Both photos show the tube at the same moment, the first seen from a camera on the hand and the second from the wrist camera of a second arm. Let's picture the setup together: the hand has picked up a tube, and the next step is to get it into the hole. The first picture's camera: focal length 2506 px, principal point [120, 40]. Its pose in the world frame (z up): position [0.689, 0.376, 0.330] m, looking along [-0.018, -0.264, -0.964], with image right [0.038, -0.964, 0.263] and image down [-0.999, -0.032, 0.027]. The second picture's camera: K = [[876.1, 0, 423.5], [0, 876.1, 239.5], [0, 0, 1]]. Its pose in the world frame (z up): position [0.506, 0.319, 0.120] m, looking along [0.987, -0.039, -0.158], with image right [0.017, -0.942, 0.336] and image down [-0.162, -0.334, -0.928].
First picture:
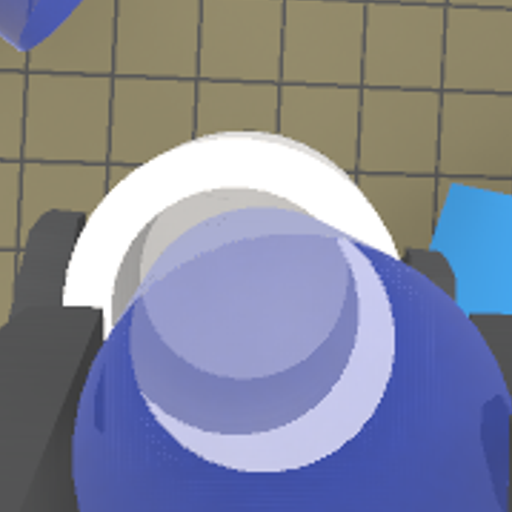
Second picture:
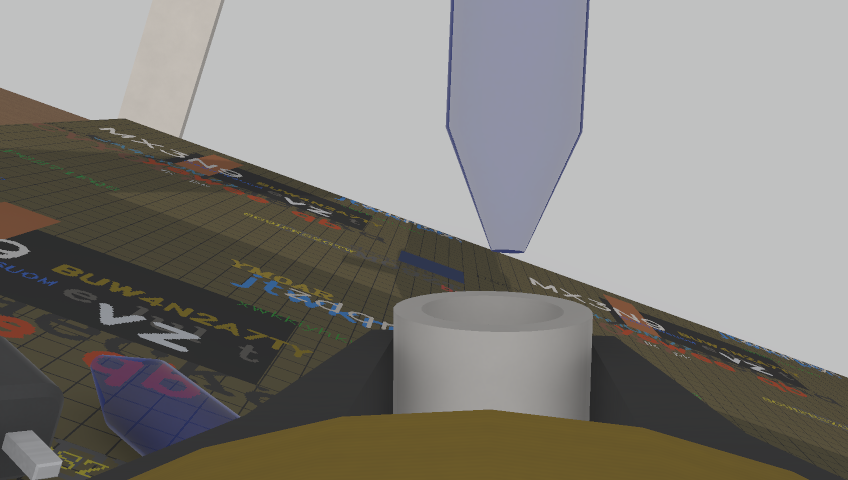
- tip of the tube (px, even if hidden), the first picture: [258, 324]
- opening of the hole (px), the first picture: [234, 311]
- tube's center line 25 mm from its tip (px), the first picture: [263, 342]
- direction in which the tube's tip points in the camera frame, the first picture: [0.04, 0.05, 1.00]
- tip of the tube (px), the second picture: [507, 251]
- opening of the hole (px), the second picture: [492, 309]
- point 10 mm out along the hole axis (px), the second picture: [493, 253]
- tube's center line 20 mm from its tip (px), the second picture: [513, 136]
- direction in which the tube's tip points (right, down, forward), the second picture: [-0.04, 0.99, 0.10]
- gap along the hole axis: 10.4 mm
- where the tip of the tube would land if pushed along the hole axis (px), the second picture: [506, 309]
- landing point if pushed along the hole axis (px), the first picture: [259, 315]
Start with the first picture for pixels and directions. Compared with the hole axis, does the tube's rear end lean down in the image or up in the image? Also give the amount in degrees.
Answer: 2° up
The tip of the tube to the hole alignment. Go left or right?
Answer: left
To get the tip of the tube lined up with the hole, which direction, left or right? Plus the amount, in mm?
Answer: 2.5 mm left
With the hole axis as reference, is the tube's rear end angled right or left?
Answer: right
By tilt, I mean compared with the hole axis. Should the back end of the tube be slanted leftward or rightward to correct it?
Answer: It should be slanted leftward.
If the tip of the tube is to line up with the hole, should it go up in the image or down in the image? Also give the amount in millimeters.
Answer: 0.4 mm up
